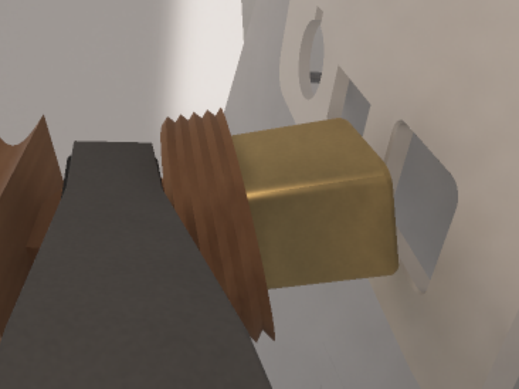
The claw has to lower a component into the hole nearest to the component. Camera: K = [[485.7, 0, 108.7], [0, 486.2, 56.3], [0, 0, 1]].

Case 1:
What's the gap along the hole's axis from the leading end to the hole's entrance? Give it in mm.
7 mm

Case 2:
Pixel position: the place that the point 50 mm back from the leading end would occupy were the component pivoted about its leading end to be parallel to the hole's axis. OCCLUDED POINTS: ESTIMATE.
(137, 167)

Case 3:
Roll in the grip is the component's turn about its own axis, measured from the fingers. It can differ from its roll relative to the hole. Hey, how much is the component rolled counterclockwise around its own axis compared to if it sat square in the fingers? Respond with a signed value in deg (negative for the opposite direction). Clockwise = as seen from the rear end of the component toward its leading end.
0.3

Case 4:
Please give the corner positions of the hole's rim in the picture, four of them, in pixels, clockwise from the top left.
(397, 116), (460, 188), (420, 300), (370, 211)

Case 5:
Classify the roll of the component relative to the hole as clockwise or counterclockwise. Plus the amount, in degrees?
Counterclockwise, 3.7°

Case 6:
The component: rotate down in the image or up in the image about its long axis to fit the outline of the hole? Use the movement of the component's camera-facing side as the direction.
Down

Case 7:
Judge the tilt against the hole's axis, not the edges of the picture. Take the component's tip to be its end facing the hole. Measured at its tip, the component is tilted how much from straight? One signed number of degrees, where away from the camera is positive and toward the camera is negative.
-6.5°

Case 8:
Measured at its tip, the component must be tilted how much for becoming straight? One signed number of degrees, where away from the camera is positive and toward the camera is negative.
+6.5°

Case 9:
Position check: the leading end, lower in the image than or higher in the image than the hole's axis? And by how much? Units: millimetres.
Higher, 2 mm

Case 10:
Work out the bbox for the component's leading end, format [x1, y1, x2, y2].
[343, 115, 399, 277]

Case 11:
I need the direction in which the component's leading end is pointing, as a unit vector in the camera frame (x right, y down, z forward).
[0.97, -0.19, -0.15]

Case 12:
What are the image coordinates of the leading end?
(369, 189)

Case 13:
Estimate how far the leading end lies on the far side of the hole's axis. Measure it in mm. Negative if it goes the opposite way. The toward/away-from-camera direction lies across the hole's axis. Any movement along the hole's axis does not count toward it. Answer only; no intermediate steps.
3

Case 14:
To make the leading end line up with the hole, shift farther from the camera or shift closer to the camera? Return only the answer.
Closer

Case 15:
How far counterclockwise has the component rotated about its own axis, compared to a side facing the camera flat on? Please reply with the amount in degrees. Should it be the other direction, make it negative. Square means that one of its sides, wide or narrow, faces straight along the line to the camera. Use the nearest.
-35.7

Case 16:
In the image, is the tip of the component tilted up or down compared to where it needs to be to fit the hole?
up

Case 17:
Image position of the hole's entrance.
(408, 202)

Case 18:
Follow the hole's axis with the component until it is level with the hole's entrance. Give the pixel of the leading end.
(401, 193)

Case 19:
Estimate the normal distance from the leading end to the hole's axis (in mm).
3 mm
